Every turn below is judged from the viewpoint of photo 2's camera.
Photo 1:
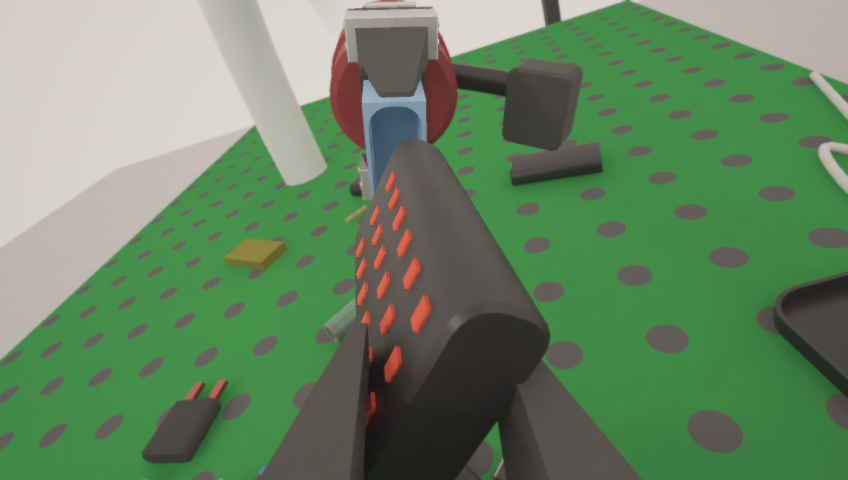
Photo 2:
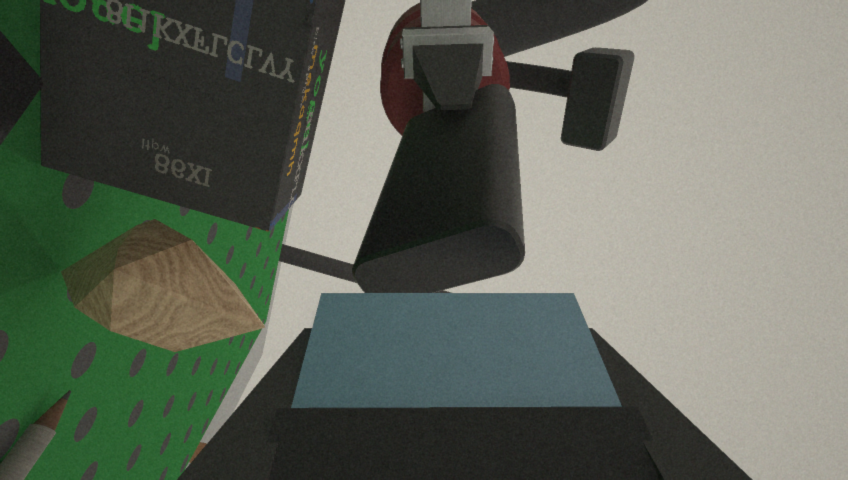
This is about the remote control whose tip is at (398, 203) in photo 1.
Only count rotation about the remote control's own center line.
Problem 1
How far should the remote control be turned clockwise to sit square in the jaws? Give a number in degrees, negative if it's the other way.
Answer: 24
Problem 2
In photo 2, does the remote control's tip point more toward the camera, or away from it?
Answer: Toward
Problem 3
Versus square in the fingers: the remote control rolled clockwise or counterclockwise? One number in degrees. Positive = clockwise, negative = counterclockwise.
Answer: -24
